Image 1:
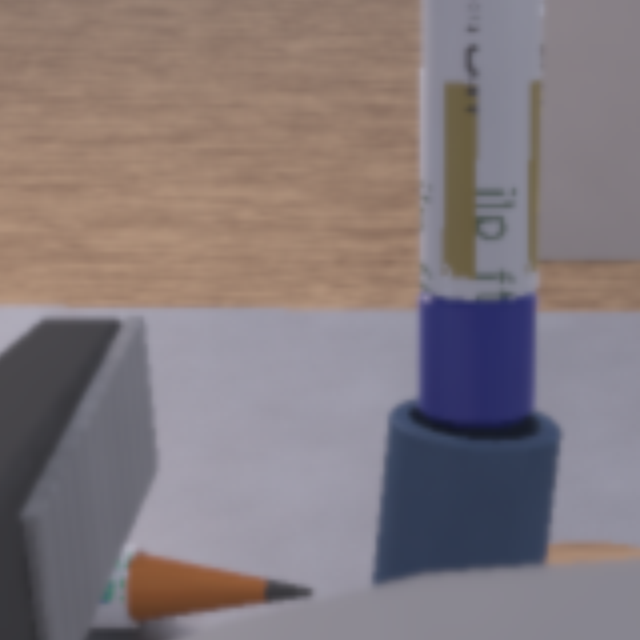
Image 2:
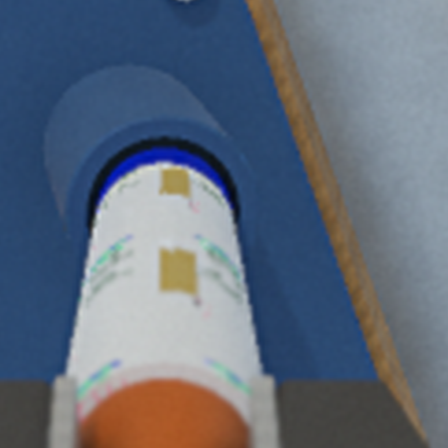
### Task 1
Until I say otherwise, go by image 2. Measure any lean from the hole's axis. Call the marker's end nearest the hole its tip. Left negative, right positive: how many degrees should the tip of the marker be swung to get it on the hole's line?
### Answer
-5°
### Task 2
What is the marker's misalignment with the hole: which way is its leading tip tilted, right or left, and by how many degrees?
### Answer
Right, 5 degrees
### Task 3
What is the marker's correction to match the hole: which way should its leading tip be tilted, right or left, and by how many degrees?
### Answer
Left, 5 degrees
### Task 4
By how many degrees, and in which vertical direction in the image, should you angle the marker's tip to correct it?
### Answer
2° up
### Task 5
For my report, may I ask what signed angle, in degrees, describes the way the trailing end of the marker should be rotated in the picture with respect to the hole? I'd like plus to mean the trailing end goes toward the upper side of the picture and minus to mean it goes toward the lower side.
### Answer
-2°
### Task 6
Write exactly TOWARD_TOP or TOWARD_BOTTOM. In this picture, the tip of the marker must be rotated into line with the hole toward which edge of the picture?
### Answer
TOWARD_TOP
